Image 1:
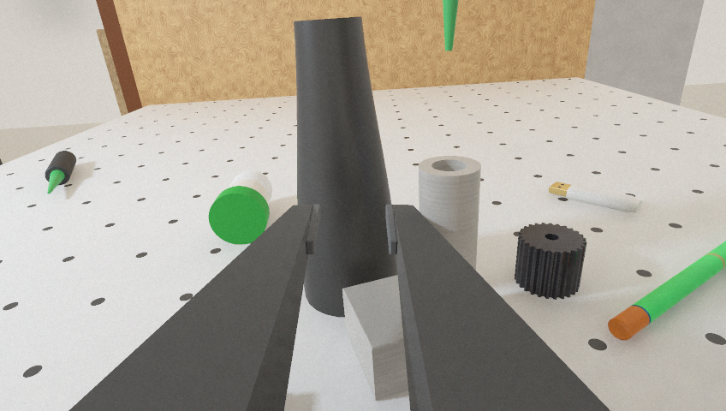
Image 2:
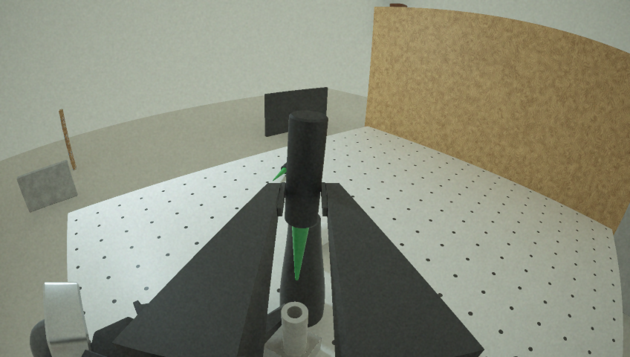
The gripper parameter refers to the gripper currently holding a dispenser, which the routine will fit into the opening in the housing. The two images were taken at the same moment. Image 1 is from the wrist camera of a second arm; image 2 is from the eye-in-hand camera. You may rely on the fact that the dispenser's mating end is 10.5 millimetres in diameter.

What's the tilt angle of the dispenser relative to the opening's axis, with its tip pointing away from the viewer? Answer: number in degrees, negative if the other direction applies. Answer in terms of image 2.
0.1

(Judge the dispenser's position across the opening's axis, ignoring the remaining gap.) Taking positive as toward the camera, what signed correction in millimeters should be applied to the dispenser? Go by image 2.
+2 mm

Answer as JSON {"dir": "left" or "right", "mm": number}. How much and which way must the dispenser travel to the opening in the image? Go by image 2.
{"dir": "left", "mm": 1}

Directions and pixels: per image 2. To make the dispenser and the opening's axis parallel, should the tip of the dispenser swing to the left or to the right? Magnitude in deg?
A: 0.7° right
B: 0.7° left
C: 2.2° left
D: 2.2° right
D

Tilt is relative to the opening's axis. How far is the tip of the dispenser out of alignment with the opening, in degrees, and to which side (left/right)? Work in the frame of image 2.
2.2 degrees, left
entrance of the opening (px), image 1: (449, 165)
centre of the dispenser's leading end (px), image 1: (448, 50)
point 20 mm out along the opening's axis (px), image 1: (450, 103)
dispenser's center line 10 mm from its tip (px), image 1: (450, 13)
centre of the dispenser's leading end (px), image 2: (296, 279)
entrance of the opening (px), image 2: (294, 312)
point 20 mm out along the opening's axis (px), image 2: (294, 295)
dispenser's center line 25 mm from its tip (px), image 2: (298, 251)
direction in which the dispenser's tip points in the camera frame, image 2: [-0.08, 0.89, 0.46]
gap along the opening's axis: 35 mm
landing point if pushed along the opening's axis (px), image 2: (296, 310)
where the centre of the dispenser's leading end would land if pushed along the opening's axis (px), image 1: (446, 163)

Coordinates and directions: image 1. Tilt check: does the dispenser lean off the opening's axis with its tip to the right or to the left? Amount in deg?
1.2° left

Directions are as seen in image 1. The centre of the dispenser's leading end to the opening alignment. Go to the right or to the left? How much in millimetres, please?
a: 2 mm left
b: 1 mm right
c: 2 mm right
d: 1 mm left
b

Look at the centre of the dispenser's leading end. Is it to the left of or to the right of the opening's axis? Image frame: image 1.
left
